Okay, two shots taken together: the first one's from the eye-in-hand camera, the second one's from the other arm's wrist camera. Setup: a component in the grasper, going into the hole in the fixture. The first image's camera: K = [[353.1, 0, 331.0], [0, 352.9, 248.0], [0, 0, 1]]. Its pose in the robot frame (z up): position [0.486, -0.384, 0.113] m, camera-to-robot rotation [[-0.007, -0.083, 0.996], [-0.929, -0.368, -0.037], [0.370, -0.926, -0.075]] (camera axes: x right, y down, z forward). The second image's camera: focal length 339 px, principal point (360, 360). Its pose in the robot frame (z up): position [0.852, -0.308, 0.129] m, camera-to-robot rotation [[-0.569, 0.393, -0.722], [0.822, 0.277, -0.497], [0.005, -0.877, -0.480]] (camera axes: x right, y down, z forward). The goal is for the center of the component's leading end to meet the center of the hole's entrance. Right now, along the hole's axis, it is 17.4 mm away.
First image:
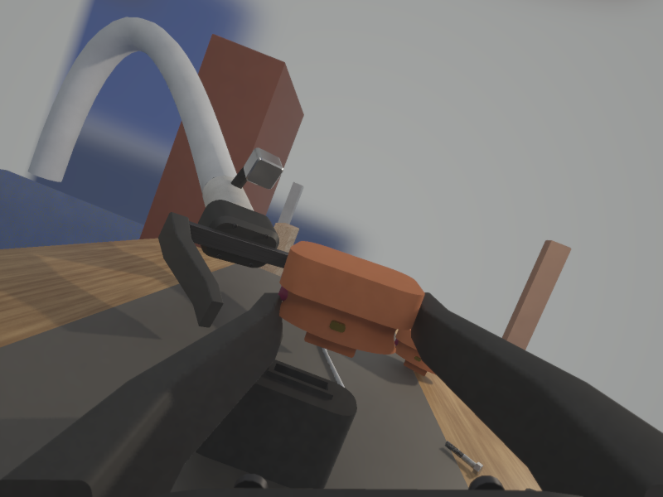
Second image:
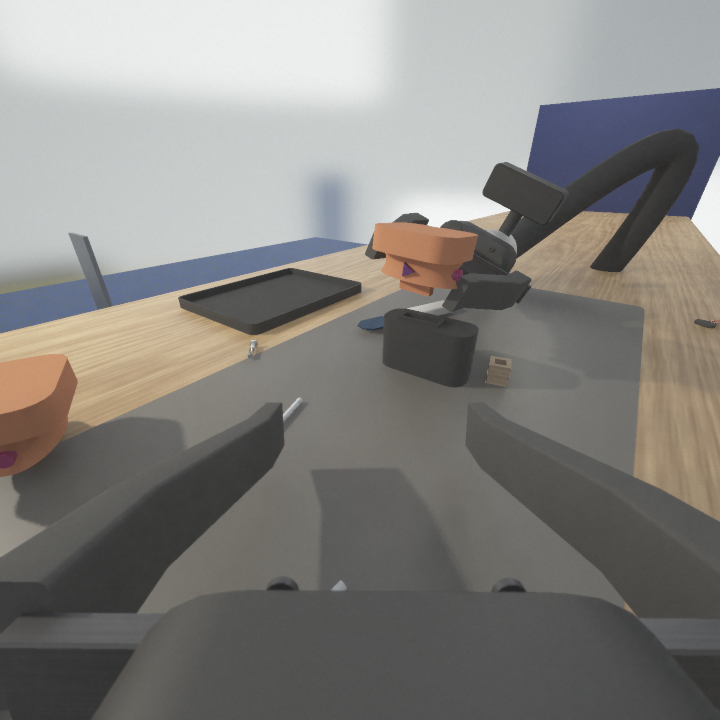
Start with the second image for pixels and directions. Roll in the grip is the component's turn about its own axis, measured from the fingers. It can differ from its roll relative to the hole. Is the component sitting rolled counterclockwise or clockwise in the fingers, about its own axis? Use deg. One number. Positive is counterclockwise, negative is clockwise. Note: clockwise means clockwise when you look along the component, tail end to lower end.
-4
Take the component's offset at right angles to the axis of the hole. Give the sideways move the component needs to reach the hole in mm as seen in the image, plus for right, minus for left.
+5.9 mm
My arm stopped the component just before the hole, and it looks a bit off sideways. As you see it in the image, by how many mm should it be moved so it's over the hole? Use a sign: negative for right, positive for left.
-5.9 mm
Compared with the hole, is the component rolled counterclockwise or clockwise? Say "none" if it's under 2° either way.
clockwise
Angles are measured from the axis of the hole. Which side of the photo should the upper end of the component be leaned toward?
The left.
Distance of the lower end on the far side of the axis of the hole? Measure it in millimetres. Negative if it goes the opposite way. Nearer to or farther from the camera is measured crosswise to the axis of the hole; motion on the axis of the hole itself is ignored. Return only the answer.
2.7
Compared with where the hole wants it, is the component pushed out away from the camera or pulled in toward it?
Pushed out
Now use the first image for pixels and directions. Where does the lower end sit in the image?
(328, 347)
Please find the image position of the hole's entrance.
(301, 376)
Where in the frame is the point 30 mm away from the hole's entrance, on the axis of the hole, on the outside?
(325, 317)
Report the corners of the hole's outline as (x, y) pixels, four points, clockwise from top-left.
(276, 363), (328, 382), (328, 390), (273, 370)
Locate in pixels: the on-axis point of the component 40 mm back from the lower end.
(356, 266)
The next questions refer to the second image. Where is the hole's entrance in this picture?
(421, 317)
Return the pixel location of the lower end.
(415, 291)
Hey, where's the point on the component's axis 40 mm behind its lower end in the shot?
(425, 230)
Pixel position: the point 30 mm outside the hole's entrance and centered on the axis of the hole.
(425, 275)
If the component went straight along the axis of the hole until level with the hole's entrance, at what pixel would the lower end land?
(413, 315)
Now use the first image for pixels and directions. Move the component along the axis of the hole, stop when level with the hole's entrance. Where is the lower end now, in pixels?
(314, 381)
